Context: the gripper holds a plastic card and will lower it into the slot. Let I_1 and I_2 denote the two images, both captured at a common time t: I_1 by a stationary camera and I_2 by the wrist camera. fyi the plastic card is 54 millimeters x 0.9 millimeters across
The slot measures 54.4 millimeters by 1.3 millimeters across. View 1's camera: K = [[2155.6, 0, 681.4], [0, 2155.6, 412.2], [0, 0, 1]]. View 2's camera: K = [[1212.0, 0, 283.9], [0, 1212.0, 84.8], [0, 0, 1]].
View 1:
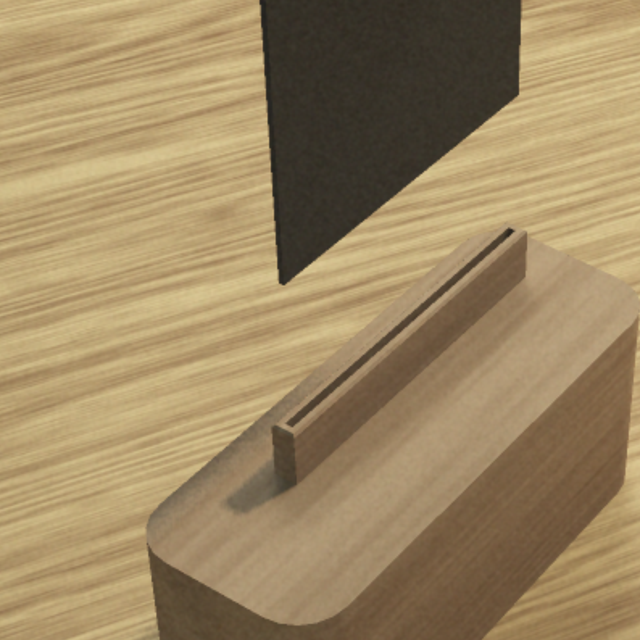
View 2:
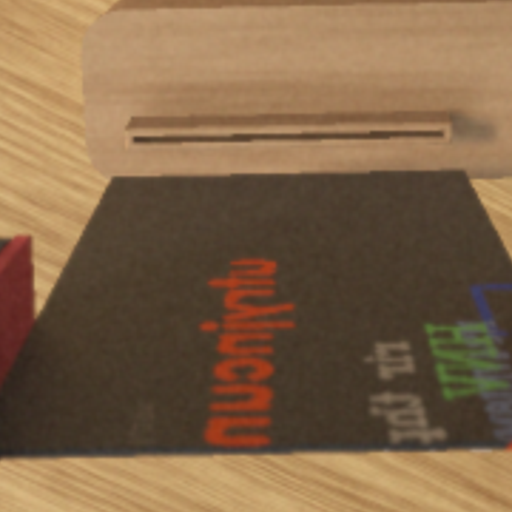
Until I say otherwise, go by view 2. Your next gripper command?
It's lined up and straight, so guide it straight in.
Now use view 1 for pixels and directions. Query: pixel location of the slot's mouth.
[406, 321]
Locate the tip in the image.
[405, 184]
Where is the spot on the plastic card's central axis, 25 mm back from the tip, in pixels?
[403, 32]
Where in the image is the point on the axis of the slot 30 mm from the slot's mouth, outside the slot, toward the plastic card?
[405, 157]
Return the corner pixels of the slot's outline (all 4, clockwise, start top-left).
[289, 419], [505, 230], [512, 233], [296, 423]
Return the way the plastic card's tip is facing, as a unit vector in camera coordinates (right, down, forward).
[-0.08, 0.72, 0.68]
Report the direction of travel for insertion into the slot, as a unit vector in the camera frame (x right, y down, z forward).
[-0.08, 0.72, 0.69]
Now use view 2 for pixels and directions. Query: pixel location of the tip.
[287, 175]
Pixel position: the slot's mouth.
[288, 136]
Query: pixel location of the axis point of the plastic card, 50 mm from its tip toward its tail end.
[287, 294]
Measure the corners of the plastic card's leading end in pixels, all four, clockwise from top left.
[121, 176], [454, 169], [454, 174], [121, 181]
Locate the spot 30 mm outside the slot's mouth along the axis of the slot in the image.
[288, 183]
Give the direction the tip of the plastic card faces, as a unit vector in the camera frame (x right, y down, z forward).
[0.00, -0.20, 0.98]
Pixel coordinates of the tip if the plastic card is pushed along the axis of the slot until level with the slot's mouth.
[288, 137]
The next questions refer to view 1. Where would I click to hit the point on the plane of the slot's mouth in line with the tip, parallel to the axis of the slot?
[406, 321]
